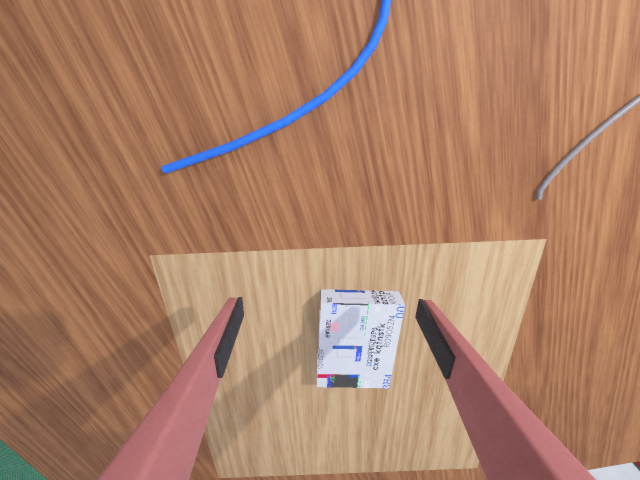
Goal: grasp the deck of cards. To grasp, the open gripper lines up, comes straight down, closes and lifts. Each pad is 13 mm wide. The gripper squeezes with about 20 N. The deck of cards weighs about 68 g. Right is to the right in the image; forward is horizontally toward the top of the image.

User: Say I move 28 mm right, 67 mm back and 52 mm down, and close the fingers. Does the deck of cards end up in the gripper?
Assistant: Yes.

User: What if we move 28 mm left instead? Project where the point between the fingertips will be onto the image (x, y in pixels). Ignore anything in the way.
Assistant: (279, 307)

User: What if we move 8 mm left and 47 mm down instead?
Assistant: (316, 265)
